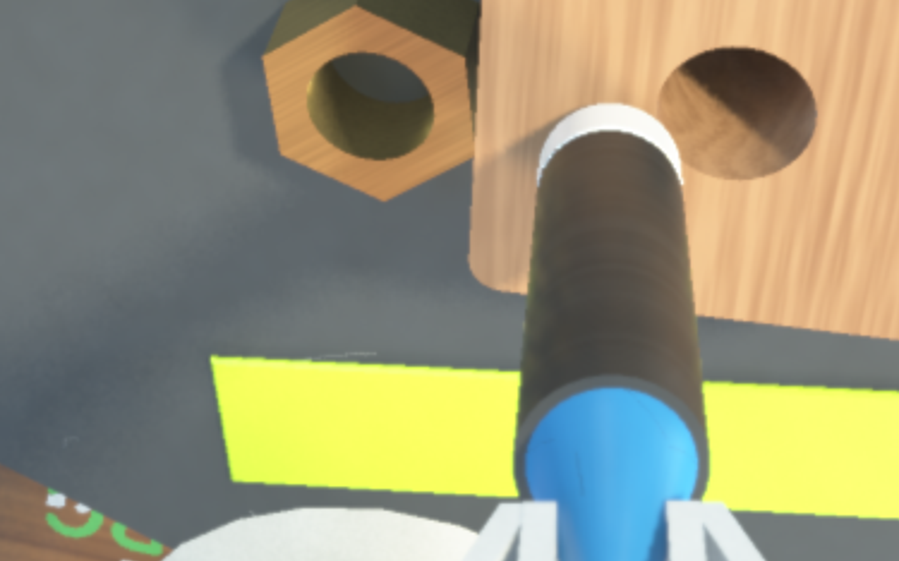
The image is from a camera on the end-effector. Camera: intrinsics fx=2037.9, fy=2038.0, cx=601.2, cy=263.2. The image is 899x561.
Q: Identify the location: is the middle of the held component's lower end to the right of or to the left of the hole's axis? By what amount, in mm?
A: 13 mm left

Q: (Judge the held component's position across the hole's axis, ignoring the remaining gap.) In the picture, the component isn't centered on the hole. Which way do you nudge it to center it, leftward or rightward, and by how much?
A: Rightward, 13 mm

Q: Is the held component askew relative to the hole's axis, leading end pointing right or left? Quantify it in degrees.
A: 4° left

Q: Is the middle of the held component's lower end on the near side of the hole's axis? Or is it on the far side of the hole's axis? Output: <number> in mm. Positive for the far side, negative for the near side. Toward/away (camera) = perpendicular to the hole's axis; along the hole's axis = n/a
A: 7

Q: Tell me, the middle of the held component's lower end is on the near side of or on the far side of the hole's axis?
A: Far side

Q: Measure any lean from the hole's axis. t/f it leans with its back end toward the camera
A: true

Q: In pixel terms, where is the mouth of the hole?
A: (736, 114)

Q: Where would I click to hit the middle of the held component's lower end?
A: (609, 168)

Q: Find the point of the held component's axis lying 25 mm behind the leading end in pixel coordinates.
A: (610, 251)

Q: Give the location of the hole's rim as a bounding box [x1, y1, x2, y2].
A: [656, 46, 816, 180]

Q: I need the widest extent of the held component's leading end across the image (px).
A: 122

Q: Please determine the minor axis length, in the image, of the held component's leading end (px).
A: 115

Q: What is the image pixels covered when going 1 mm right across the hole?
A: 9.3

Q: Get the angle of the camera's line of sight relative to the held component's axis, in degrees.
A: 19

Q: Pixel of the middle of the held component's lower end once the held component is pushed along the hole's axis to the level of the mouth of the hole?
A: (611, 157)

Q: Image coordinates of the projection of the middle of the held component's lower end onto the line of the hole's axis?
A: (735, 126)
